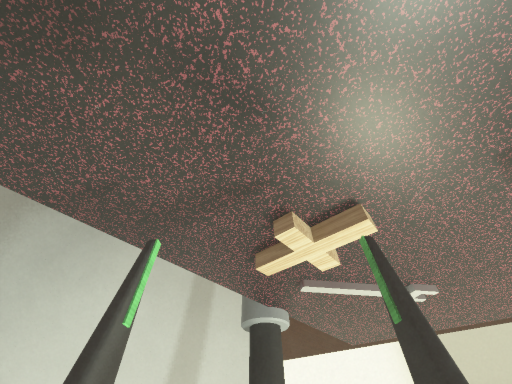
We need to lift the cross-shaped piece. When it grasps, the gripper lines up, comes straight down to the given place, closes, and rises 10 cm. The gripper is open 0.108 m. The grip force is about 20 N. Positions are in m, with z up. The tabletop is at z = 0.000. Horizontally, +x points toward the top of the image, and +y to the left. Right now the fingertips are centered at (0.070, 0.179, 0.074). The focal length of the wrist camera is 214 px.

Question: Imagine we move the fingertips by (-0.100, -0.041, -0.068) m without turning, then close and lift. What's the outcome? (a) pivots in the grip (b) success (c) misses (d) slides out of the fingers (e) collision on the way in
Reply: b

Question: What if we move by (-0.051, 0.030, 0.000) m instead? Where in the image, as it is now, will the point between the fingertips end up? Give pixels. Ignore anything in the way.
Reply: (215, 282)

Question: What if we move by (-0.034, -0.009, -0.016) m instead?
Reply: (271, 249)

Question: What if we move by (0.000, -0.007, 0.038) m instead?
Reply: (277, 317)

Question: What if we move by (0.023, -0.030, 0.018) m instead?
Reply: (335, 243)

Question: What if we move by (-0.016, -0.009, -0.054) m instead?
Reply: (270, 193)

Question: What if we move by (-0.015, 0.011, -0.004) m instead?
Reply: (240, 248)

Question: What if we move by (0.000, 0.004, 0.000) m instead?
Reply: (251, 239)
